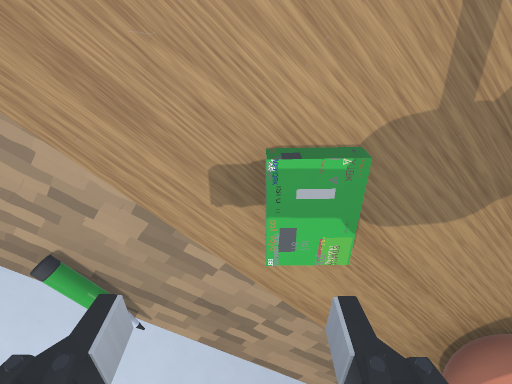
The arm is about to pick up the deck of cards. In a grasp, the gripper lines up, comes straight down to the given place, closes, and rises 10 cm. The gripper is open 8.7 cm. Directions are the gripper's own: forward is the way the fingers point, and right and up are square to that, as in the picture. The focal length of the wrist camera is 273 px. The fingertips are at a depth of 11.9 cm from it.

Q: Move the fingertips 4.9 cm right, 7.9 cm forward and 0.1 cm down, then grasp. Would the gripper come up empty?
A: No.

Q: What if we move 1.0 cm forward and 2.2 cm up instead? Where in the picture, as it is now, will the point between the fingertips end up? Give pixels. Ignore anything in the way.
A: (229, 257)

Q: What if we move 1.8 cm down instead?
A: (230, 337)

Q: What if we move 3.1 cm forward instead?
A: (233, 260)

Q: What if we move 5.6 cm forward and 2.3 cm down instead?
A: (237, 258)
